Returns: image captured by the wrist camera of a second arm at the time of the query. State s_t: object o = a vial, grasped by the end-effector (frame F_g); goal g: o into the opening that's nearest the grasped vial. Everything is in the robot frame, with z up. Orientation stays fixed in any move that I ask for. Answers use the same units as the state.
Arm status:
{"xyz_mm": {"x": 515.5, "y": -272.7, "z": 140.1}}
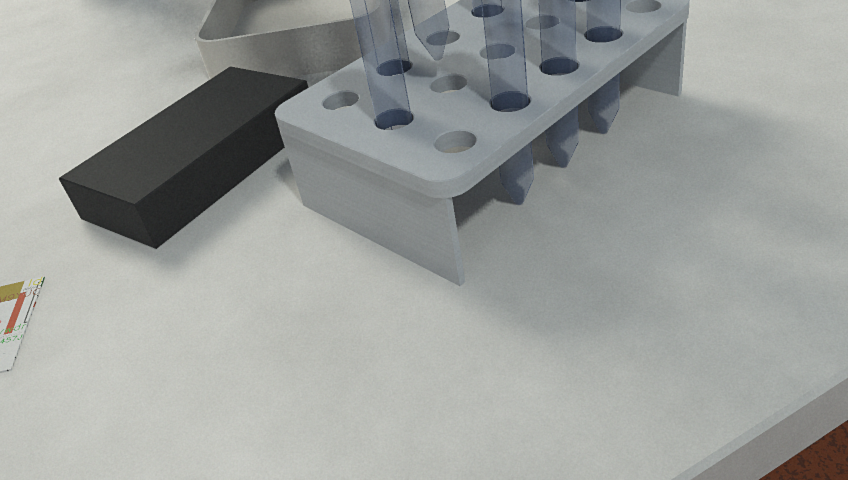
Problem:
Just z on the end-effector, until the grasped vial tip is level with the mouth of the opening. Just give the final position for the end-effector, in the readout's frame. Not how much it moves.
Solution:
{"x": 515.5, "y": -272.7, "z": 129.6}
